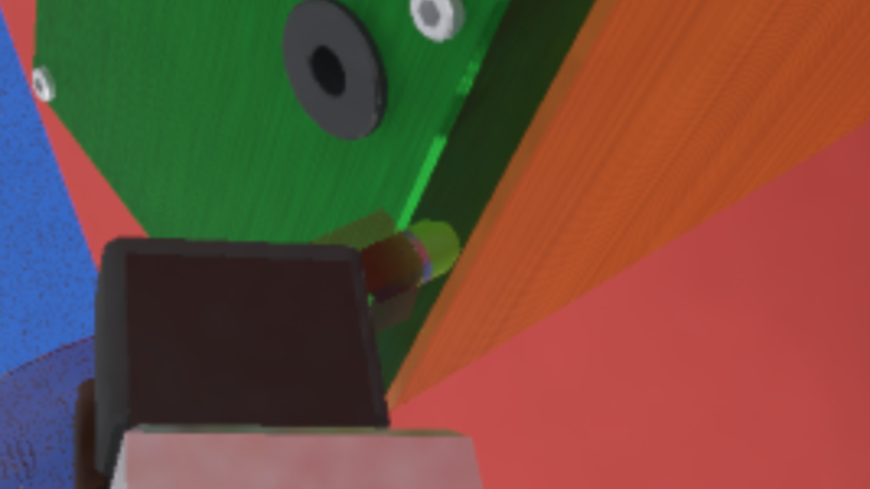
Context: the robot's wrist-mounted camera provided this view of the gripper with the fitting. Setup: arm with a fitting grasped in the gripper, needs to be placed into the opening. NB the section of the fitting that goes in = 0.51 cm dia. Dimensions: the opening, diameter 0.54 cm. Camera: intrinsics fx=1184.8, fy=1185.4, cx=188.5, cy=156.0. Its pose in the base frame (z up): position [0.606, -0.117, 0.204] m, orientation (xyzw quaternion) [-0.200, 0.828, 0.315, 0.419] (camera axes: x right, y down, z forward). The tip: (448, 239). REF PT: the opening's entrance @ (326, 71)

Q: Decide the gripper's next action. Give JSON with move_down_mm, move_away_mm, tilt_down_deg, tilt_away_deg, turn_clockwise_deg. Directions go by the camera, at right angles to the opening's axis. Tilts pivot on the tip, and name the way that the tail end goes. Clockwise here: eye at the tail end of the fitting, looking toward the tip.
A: {"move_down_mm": -19.8, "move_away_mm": 10.3, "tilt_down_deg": 1, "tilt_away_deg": -10, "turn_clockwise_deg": 0}
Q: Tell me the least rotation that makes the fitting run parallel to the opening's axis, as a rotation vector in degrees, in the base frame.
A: [7, -7, 0]
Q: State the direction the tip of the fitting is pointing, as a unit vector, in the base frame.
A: [-0.12, -0.13, -0.98]
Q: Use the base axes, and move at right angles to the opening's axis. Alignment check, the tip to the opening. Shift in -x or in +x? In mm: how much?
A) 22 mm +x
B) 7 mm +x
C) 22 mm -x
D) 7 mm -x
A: A
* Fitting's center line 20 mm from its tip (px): (262, 328)
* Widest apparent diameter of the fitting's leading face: 38 px
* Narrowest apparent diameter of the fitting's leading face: 17 px
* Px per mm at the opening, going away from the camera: 5.6
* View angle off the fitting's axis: 63.6°
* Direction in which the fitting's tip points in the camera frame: [0.88, -0.37, 0.29]
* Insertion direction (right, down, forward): [0.82, -0.35, 0.45]
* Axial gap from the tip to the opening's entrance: 3 mm
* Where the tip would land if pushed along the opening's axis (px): (471, 227)
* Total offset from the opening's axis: 22 mm
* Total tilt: 10.0°
